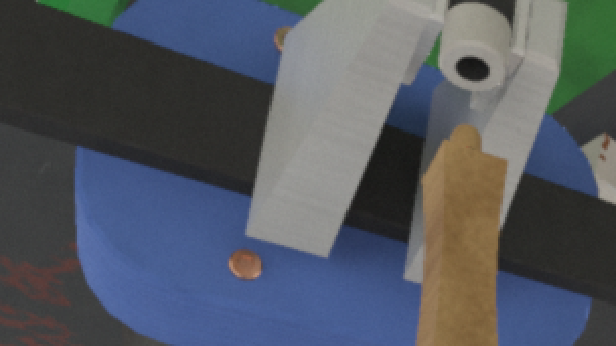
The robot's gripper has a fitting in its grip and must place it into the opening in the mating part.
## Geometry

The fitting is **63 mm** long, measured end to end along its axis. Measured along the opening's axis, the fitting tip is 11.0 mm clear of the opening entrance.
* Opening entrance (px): x=472, y=68
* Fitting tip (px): x=466, y=133
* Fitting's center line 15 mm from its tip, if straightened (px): x=455, y=247
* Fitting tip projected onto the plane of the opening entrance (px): x=474, y=56

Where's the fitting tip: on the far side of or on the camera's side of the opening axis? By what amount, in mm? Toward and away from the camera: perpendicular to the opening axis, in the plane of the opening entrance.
2 mm to the camera's side

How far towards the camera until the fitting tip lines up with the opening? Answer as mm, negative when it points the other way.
-2

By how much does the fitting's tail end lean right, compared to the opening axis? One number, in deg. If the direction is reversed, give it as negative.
+2

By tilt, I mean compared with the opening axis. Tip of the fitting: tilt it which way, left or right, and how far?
2° to the right
